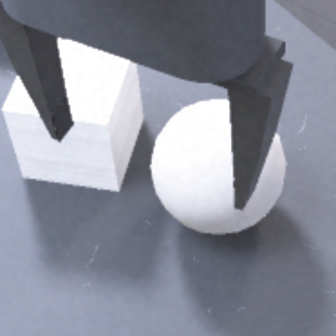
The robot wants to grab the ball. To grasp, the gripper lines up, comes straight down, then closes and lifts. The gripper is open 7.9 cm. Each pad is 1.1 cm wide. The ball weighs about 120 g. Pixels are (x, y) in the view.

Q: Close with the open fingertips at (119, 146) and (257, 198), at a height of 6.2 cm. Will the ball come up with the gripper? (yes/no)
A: no
